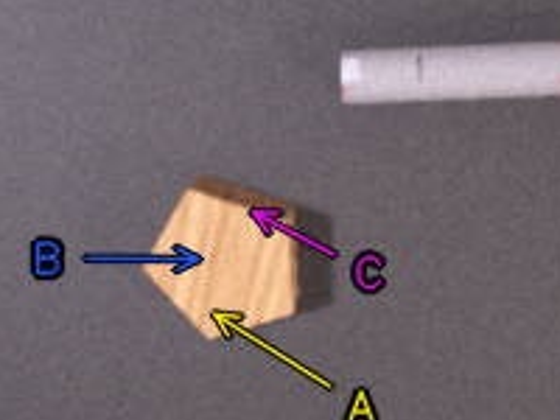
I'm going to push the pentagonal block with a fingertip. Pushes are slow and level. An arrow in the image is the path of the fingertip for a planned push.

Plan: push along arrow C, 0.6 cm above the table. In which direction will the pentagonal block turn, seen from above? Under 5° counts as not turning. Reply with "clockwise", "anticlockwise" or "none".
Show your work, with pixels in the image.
The push goes from (333, 254) to (253, 212).
In the image, it goes mostly left.
The center of mass is at (229, 258). Projected to the push's height, it's at (231, 254).
The push's line passes above the center of mass.
Pushing left, above the center of mass, turns it counterclockwise.
Answer: anticlockwise
